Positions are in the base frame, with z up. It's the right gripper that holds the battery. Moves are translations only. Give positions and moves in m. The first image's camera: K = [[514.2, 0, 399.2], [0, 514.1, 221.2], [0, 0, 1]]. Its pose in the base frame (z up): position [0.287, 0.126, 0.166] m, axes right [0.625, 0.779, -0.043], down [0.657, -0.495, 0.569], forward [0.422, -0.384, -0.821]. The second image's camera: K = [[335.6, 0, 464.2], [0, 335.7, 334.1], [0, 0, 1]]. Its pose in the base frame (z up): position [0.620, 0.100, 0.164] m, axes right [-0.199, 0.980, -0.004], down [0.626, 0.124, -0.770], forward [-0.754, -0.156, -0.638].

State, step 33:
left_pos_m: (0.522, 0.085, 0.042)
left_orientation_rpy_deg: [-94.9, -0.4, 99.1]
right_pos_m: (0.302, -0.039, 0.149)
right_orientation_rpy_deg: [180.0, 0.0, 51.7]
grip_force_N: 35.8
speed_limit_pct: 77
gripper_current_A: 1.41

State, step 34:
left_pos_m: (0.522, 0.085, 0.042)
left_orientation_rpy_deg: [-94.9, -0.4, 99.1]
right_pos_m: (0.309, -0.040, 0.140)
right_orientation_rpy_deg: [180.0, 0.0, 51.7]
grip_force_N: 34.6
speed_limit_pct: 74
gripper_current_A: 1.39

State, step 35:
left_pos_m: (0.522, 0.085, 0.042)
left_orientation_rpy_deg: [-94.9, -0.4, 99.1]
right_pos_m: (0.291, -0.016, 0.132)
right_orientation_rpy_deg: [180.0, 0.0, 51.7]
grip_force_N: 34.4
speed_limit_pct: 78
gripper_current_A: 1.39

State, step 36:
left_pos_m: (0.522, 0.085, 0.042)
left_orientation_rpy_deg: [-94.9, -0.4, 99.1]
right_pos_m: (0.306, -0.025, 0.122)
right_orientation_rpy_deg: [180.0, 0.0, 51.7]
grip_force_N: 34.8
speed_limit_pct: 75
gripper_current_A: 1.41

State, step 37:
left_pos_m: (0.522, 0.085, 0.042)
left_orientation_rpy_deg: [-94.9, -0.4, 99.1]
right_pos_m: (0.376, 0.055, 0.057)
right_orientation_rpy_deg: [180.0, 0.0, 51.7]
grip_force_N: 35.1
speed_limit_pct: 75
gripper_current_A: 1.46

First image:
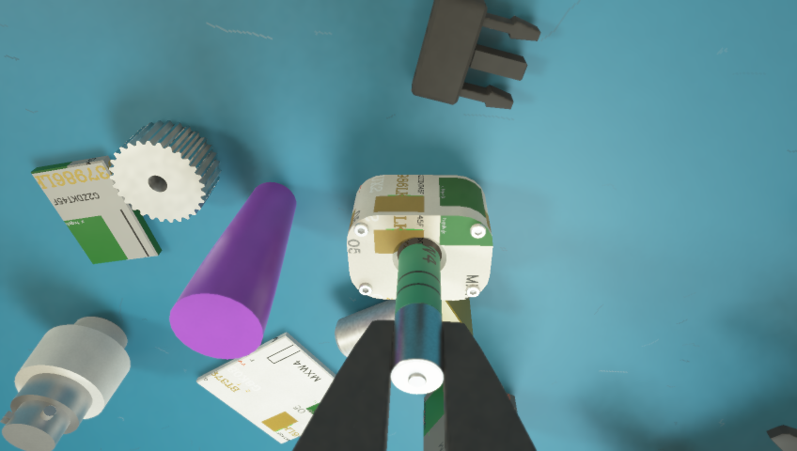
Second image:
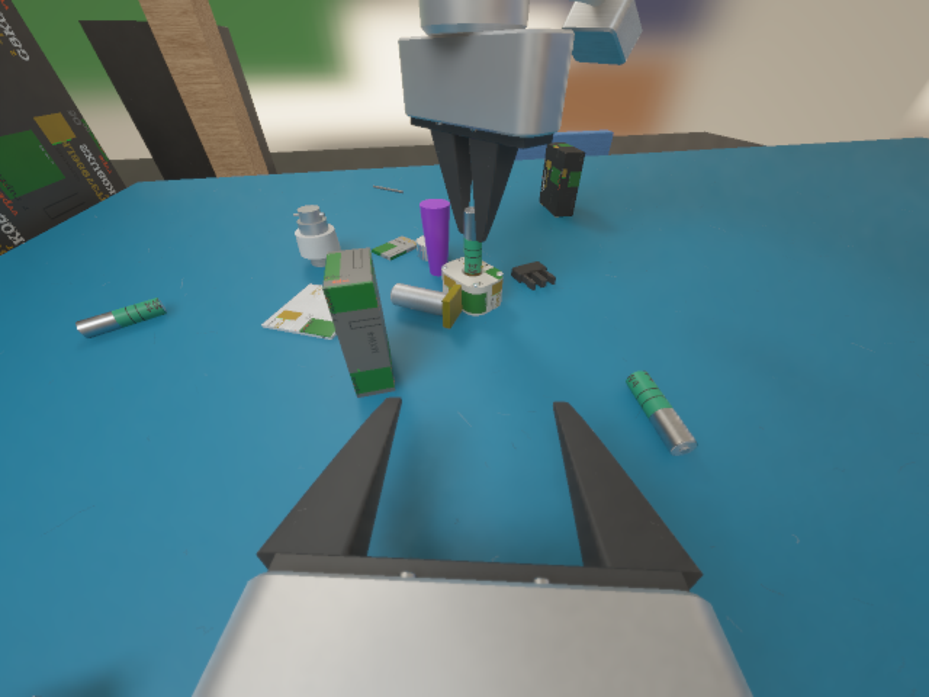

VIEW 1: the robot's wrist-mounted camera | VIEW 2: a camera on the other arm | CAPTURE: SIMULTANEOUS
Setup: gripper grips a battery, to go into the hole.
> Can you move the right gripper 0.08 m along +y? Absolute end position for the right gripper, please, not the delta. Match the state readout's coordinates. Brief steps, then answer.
Now at (0.376, 0.055, 0.057)
Move by (0.000, 0.080, 0.000)
x: 0.376 + 0.000 = 0.376
y: 0.055 + 0.080 = 0.135
z: 0.057 + 0.000 = 0.057
So: (0.376, 0.135, 0.057)
